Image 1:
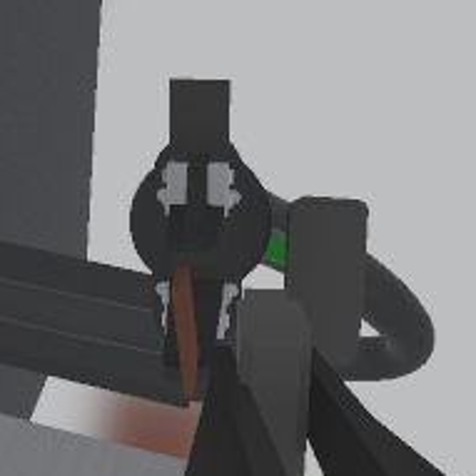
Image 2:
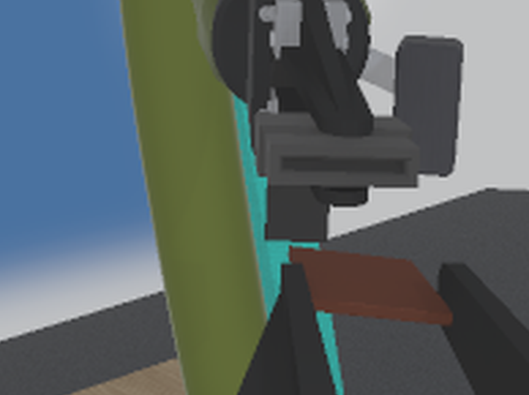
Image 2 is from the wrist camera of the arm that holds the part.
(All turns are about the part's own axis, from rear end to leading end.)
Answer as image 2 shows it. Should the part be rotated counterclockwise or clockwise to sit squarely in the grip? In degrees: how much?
counterclockwise, 8°

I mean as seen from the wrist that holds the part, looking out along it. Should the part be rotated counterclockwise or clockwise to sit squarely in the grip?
counterclockwise

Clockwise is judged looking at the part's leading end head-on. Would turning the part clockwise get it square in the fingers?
yes
